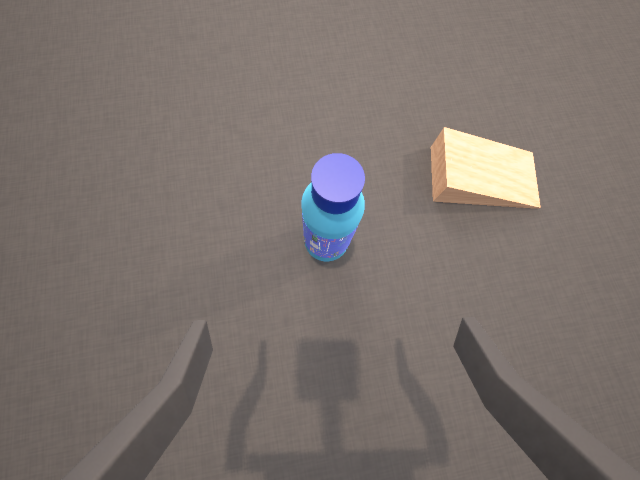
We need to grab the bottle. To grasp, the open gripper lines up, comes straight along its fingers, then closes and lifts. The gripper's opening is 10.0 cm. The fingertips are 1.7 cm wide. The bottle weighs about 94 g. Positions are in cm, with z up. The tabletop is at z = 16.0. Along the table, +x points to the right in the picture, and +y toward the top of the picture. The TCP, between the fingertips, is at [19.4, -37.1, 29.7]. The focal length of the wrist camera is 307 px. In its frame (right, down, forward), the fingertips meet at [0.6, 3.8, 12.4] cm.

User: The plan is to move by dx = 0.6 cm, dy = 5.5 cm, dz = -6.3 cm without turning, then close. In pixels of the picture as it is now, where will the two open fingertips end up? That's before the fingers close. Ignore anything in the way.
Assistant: [259, 243] and [413, 242]

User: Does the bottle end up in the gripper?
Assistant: No.
